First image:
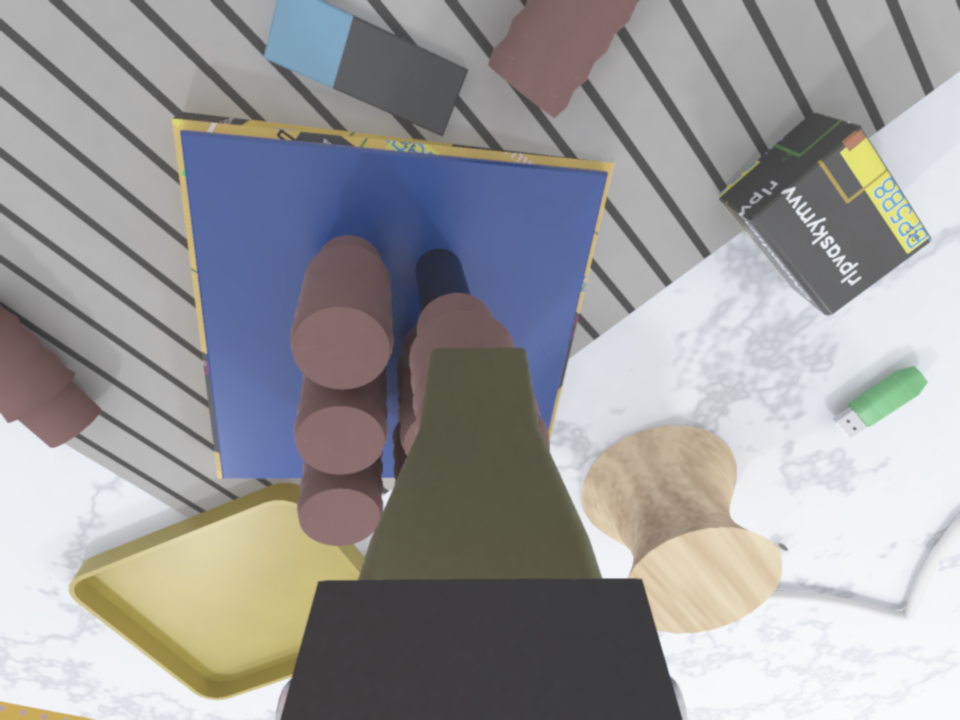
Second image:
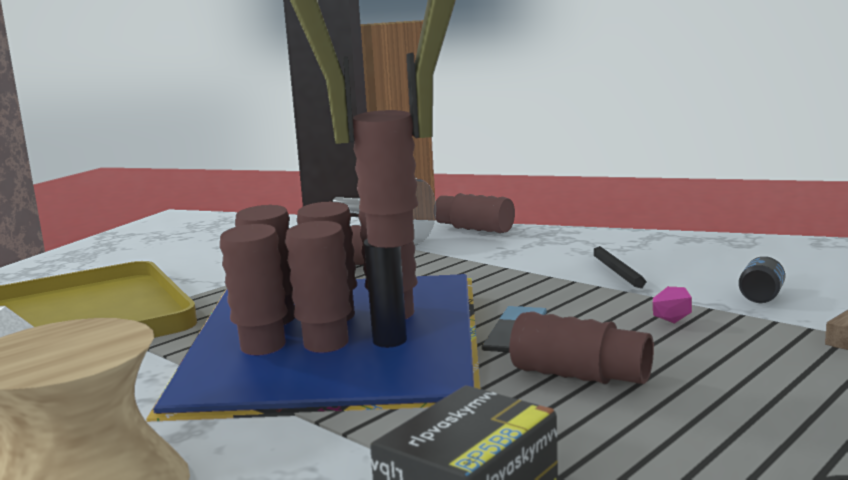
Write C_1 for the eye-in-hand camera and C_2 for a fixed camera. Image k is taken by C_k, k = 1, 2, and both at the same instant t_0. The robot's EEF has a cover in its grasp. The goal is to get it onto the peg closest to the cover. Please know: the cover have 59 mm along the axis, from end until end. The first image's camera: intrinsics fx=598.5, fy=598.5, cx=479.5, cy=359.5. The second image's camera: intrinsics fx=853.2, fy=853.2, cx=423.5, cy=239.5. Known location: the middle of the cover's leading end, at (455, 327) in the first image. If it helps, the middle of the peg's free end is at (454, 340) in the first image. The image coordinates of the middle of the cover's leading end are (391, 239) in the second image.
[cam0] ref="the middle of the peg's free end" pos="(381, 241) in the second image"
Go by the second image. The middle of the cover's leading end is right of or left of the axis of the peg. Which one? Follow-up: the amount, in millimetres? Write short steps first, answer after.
Leading end at (391, 239), peg at (381, 241)
Gap along the axis ≈ 0.4 mm
Pushed straight on, it lands at (391, 240)
Its miss has a component of 9.4 px right
Scale that way ≈ 2.12 px/mm
Offset = 9.4 / 2.12 = 4.4 mm
=> right, 4.4 mm
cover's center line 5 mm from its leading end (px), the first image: (457, 336)
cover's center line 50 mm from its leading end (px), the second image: (383, 135)
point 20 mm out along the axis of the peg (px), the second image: (378, 200)
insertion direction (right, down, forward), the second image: [0.06, 0.94, 0.33]
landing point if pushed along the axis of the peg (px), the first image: (455, 327)
